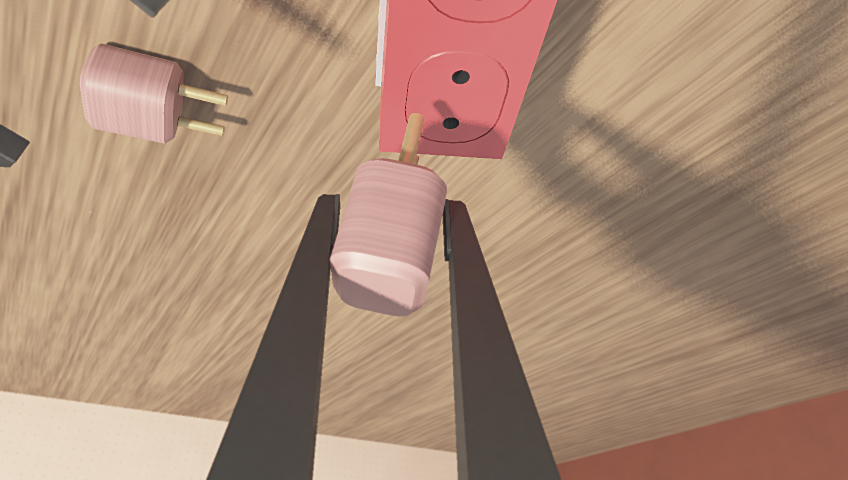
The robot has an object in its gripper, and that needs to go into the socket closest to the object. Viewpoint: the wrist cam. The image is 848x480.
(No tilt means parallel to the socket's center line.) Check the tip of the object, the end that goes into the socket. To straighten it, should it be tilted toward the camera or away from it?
Away from it
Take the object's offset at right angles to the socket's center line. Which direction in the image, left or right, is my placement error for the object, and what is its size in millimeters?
Left, 12.7 mm
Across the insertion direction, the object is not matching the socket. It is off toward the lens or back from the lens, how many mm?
Back from the lens, 3.1 mm.
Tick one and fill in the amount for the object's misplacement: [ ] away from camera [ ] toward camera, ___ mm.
Away from camera, 3.1 mm
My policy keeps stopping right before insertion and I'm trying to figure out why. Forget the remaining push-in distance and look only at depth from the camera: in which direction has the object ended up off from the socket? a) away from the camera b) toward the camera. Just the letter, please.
a
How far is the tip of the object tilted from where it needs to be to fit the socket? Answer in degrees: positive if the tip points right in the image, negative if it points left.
+11.7°
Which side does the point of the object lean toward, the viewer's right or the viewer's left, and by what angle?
The viewer's right, 11.7°
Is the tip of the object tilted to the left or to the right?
The tip is tilted to the right.
